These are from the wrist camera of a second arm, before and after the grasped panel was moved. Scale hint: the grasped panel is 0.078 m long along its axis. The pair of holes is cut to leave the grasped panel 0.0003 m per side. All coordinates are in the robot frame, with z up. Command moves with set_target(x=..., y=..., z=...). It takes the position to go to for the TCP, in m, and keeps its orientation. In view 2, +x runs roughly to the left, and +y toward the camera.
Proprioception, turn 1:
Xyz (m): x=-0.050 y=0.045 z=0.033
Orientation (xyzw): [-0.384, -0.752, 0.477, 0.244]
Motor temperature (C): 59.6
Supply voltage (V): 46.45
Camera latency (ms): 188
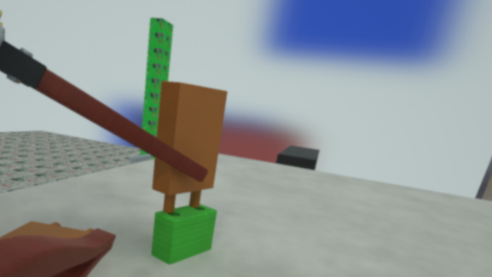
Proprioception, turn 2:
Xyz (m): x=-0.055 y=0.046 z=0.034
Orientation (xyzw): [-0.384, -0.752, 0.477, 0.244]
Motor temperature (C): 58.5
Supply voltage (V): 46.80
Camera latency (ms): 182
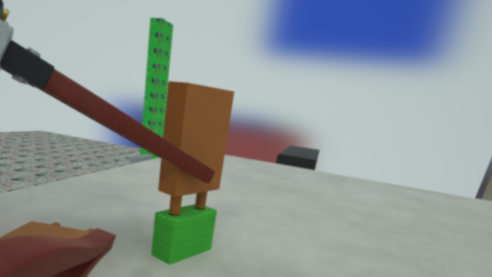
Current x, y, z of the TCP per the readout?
x=-0.055 y=0.046 z=0.034
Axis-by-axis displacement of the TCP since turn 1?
x=-0.005 y=0.001 z=0.001
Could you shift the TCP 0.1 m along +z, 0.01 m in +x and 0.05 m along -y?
set_target(x=-0.045, y=-0.004, z=0.134)
